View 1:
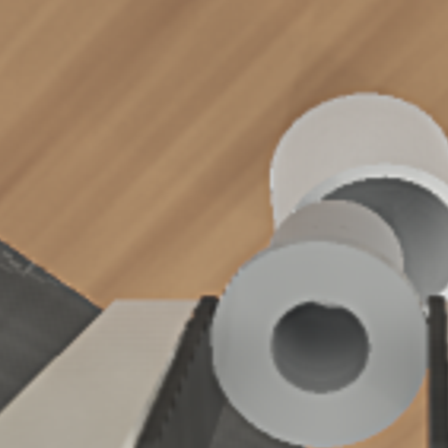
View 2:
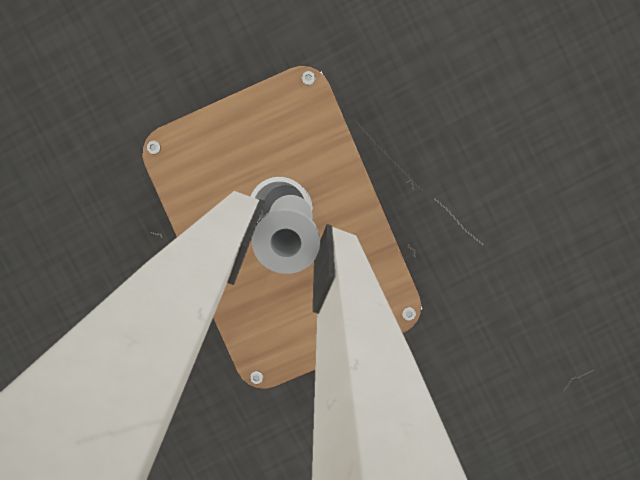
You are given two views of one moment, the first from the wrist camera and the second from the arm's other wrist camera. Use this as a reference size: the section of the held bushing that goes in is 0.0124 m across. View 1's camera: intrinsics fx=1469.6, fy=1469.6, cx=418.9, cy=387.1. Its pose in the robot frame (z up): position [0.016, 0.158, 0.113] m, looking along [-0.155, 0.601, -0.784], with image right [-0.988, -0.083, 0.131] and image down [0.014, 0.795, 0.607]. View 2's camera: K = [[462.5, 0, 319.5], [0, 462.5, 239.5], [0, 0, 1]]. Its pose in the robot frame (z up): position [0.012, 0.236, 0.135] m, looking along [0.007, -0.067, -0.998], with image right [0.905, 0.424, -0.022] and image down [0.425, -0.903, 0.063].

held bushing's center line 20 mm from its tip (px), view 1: (320, 341)
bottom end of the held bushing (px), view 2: (290, 215)
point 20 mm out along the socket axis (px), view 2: (270, 207)
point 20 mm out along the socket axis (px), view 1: (404, 383)
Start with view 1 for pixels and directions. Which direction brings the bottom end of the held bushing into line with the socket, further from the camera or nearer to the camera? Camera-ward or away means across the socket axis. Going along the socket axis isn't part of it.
further
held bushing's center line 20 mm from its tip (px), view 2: (286, 241)
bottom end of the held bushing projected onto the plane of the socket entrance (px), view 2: (291, 215)
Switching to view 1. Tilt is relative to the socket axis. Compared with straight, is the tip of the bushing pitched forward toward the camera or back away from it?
The tip is pitched back away from the camera.
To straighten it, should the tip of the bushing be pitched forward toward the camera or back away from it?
The tip should be pitched forward toward the camera.
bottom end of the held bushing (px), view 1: (334, 266)
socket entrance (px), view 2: (279, 208)
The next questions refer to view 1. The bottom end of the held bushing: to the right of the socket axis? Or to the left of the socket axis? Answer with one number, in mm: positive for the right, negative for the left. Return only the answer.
-4.1
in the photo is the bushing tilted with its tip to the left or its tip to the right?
right
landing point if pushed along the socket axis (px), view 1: (331, 248)
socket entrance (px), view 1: (377, 252)
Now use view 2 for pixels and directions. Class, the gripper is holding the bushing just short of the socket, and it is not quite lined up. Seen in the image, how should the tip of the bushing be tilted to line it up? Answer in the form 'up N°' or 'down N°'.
down 18°
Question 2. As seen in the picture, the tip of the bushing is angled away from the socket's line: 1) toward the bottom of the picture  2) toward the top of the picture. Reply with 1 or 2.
2
